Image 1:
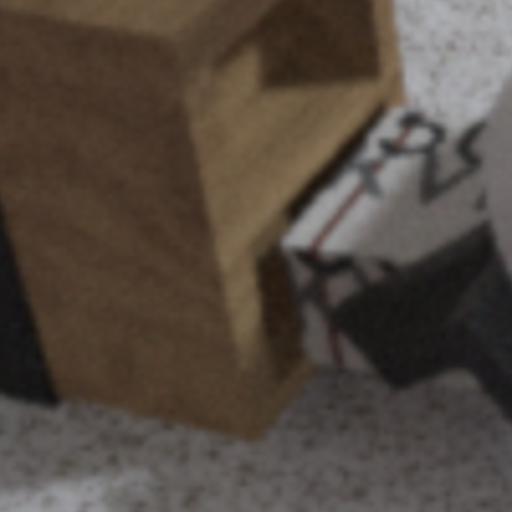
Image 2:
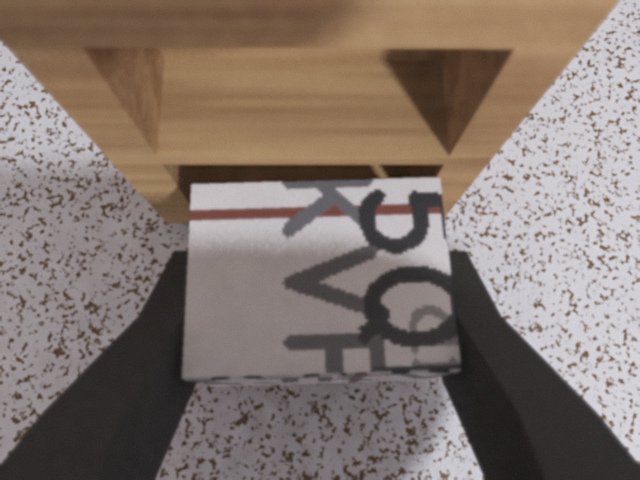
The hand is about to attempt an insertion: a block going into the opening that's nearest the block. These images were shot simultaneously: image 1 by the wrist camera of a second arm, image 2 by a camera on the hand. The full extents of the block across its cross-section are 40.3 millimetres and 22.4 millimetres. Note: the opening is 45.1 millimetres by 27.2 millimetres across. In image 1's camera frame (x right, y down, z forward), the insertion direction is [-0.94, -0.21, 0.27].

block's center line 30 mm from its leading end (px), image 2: [321, 374]
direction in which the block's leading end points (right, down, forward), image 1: [-0.95, -0.16, 0.28]
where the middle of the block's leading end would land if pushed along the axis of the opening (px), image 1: [337, 228]
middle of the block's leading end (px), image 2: [316, 205]
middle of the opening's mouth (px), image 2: [305, 193]
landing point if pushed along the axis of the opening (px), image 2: [316, 192]
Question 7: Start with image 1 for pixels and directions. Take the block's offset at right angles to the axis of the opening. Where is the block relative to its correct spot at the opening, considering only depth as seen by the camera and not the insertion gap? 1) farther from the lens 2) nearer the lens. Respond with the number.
1
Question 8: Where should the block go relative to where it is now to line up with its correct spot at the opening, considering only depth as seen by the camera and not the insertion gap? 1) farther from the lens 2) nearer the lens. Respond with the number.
2
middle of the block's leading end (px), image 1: [351, 231]
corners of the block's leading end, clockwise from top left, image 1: [392, 107], [413, 221], [308, 361], [278, 243]
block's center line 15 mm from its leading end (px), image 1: [435, 243]
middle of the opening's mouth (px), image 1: [332, 239]
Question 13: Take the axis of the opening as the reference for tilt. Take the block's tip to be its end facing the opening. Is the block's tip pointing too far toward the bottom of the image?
Yes
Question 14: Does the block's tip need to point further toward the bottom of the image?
No
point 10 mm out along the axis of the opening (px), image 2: [305, 246]
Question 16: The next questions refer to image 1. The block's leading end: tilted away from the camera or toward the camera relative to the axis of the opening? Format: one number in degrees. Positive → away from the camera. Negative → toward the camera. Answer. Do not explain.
1
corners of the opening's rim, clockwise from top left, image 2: [162, 164], [444, 164], [412, 216], [198, 216]
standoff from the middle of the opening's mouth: 2.4 mm
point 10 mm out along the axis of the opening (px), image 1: [388, 250]
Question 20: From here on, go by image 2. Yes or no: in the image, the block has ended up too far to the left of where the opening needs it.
No
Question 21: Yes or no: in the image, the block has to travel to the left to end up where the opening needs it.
Yes
